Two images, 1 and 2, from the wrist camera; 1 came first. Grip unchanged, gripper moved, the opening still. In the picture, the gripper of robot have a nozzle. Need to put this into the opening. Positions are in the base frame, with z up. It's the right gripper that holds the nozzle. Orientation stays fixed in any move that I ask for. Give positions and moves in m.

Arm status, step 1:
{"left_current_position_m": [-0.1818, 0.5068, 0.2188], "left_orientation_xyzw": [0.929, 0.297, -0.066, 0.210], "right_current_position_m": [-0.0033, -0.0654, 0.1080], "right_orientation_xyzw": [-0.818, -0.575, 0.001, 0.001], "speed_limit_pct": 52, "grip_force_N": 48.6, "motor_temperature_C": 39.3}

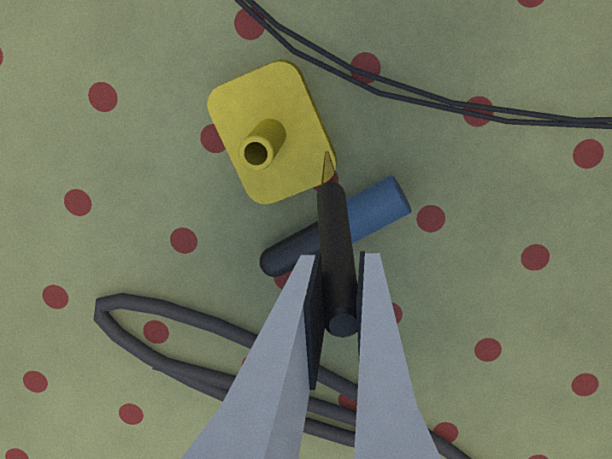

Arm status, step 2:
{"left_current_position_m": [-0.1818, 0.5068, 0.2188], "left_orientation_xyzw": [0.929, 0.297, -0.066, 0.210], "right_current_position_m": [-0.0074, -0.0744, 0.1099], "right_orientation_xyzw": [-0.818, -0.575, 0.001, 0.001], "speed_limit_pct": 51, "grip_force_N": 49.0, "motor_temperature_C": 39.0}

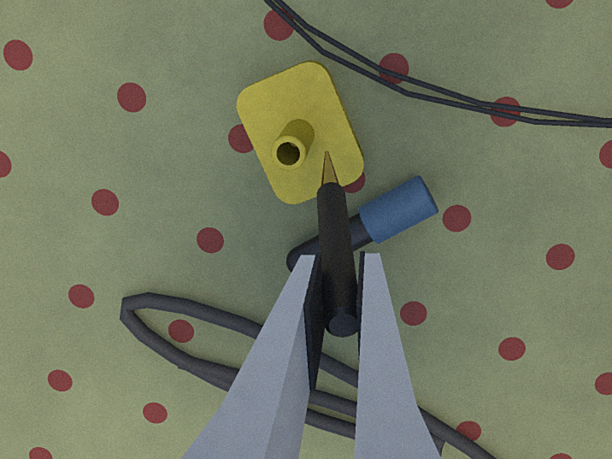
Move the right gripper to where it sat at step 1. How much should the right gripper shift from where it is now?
[0.0041, 0.0090, -0.0019]
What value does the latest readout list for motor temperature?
39.0 C
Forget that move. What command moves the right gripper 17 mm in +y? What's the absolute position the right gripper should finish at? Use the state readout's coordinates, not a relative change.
[-0.0074, -0.0574, 0.1099]
